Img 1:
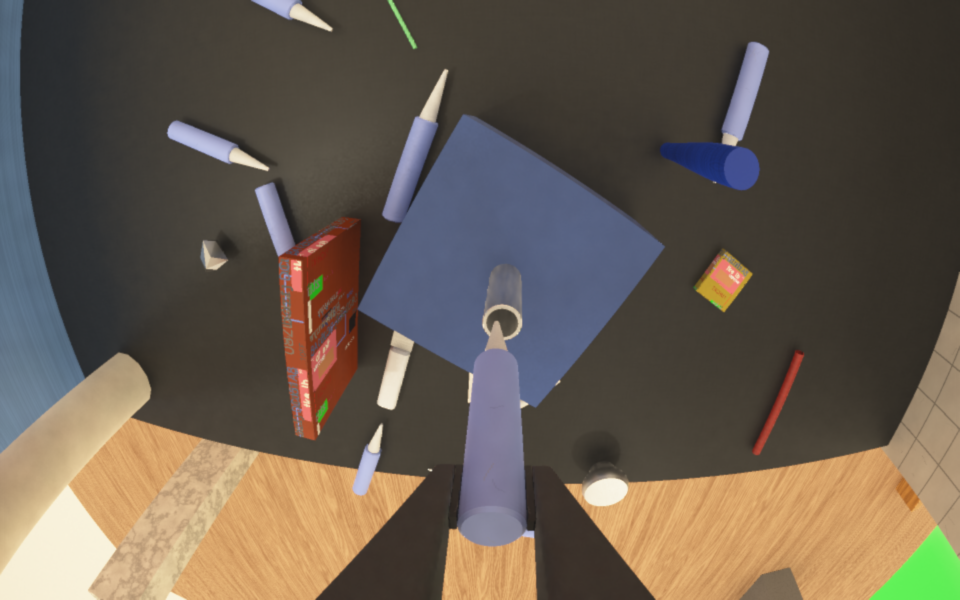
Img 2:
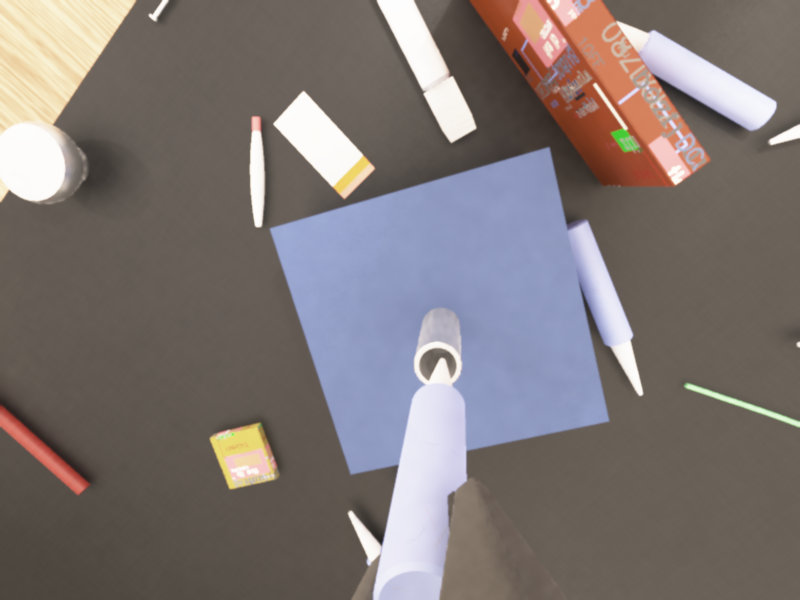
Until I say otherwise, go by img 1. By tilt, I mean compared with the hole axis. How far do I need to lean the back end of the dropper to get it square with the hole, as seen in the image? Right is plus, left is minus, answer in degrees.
-2°
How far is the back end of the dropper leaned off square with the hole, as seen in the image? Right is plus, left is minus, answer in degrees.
2°
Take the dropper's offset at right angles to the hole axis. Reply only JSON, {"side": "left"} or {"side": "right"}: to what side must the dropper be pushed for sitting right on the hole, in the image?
{"side": "right"}
